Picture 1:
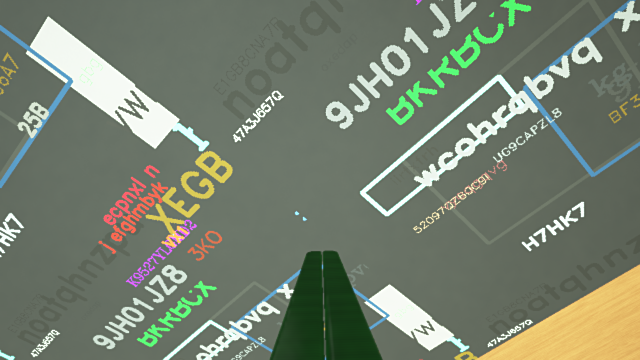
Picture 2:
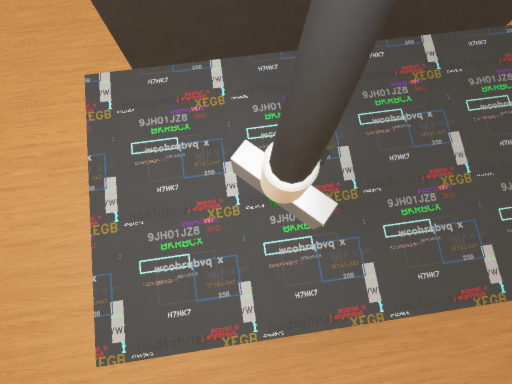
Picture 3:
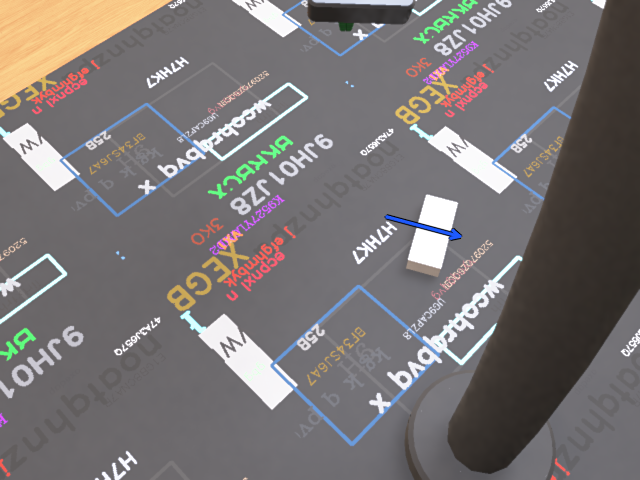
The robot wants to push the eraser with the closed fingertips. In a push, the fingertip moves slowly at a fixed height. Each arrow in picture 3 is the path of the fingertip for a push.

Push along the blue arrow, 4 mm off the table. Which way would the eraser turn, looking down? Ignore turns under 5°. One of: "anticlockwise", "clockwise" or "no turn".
clockwise
